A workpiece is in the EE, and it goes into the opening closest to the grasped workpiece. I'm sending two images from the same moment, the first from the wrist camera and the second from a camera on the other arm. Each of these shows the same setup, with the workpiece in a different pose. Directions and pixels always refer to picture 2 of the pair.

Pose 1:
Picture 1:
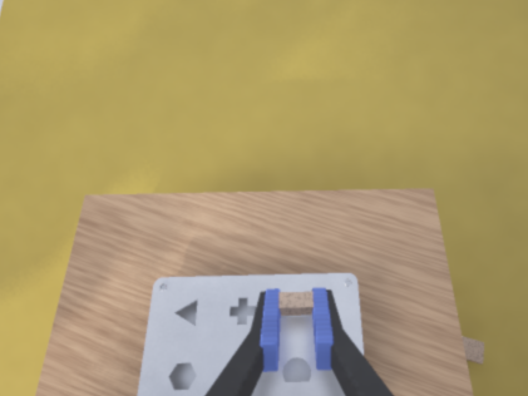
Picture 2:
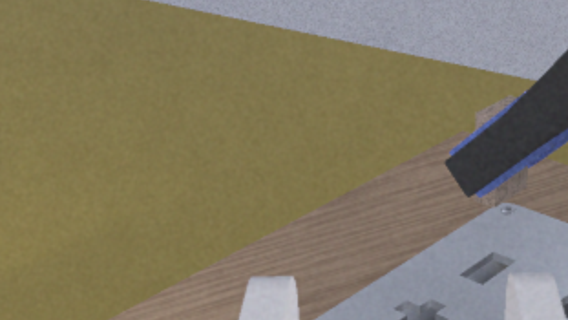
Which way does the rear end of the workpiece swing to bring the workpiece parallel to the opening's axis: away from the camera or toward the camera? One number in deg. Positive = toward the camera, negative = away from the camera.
1
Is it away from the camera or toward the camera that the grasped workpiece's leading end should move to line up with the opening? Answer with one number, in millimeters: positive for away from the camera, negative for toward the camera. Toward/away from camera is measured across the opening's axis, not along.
1.2
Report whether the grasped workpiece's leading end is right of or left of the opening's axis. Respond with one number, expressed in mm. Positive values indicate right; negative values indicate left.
2.4
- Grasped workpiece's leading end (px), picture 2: [500, 194]
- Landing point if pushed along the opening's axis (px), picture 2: [497, 270]
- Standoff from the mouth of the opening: 22.9 mm

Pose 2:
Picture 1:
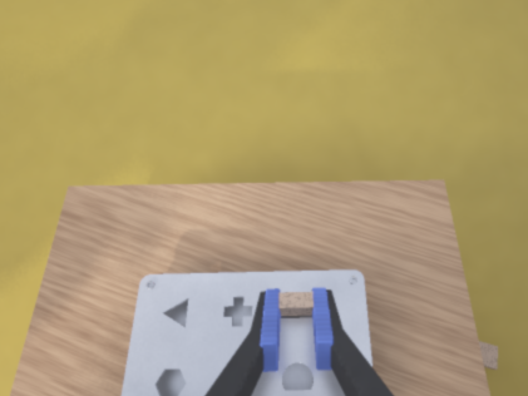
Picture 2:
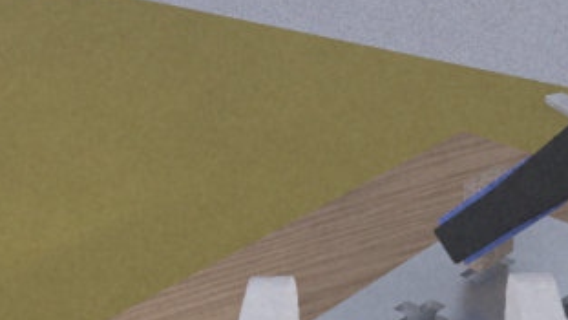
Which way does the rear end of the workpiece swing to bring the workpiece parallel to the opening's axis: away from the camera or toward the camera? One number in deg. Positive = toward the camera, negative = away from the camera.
0
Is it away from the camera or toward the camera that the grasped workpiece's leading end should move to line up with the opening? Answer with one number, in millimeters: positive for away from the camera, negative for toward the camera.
0.0
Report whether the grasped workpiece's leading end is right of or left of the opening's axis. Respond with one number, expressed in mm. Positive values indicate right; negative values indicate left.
-0.2
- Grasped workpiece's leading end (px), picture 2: [487, 257]
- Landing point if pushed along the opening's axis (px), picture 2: [487, 267]
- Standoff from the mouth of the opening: 3.1 mm

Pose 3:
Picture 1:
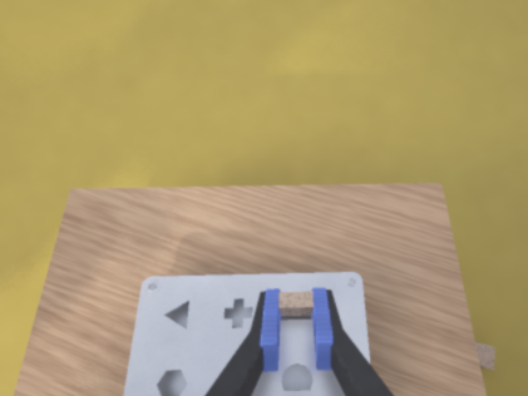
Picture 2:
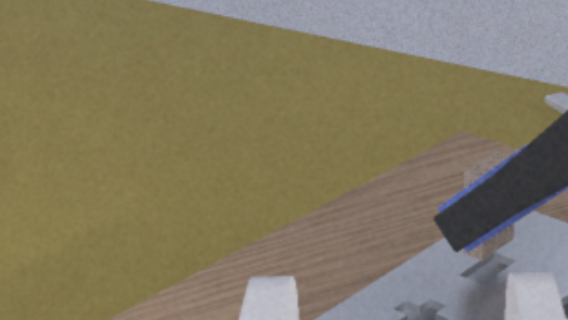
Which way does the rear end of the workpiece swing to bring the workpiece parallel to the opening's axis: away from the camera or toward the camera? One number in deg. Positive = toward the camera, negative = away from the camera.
0
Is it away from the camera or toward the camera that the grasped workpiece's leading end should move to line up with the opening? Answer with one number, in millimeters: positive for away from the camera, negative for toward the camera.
-0.4
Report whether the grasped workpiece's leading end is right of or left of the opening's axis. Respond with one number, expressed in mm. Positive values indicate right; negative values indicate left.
-0.2
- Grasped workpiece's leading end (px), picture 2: [488, 245]
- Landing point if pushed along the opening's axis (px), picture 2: [487, 267]
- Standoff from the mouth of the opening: 6.5 mm
